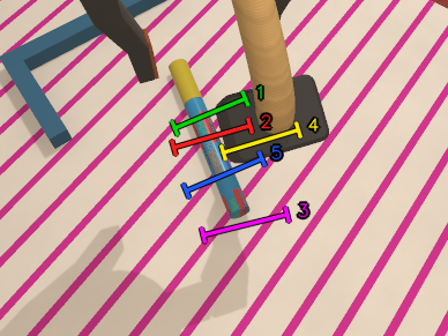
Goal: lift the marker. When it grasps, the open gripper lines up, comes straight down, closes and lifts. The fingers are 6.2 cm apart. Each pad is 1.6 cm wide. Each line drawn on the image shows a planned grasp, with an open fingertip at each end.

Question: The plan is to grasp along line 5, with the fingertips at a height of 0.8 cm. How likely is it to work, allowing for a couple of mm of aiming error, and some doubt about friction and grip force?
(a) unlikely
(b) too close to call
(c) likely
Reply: c
